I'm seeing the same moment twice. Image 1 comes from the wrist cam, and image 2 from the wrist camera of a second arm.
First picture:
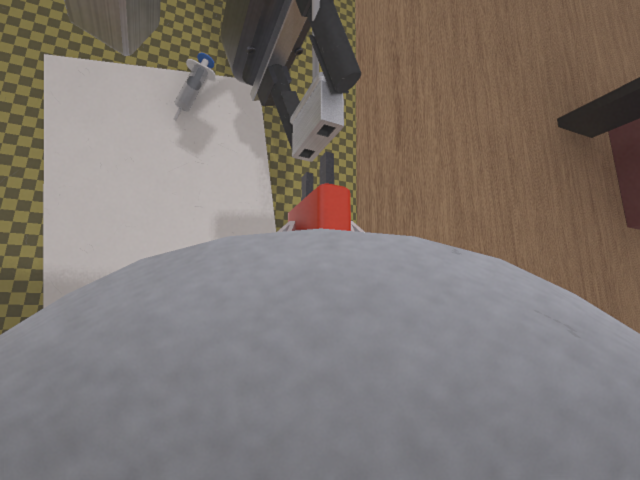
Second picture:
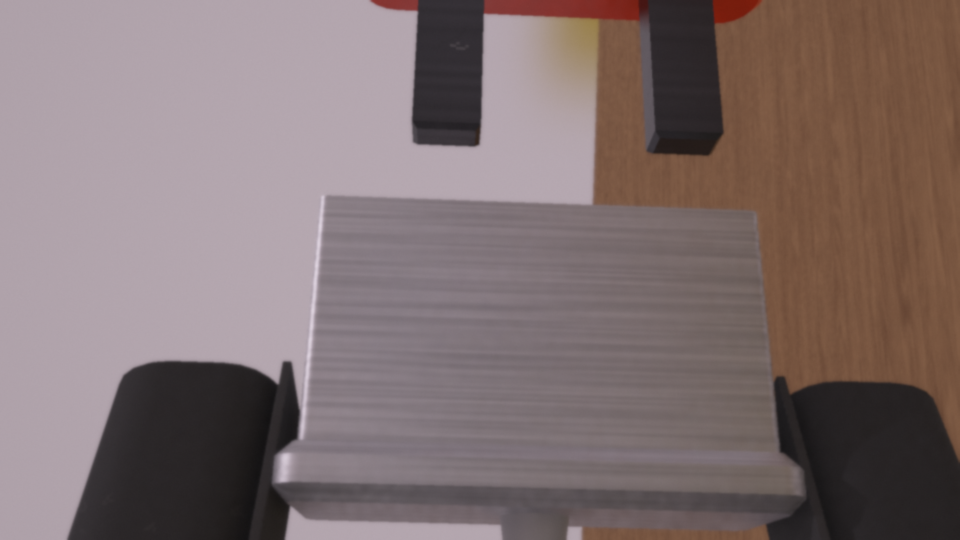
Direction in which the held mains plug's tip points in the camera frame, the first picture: [0.00, -0.96, 0.27]
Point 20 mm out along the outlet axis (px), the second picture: (533, 36)
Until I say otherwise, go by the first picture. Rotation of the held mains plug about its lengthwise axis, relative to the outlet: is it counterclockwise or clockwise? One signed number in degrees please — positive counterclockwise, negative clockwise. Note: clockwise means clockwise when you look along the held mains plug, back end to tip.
0
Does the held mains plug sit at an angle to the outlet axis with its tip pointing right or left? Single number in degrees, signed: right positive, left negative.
0
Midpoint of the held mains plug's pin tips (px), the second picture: (565, 142)
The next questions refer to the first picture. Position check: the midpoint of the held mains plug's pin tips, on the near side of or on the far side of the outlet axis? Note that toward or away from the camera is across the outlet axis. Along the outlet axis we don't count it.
Far side
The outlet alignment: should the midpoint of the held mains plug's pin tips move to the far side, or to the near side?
Near side
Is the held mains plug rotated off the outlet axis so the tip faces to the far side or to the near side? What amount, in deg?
0°
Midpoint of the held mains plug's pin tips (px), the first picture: (316, 165)
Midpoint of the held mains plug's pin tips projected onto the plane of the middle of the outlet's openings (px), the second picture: (567, 240)
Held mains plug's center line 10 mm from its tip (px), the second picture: (564, 50)
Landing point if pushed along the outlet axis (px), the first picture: (316, 147)
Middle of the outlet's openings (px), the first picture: (315, 143)
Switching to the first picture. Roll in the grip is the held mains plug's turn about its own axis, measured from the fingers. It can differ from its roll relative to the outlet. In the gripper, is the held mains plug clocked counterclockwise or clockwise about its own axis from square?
Clockwise
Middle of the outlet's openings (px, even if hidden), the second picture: (534, 231)
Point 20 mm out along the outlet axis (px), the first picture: (315, 181)
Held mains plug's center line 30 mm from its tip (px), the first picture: (316, 224)
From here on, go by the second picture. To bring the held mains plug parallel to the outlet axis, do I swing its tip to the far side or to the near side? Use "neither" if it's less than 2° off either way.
neither
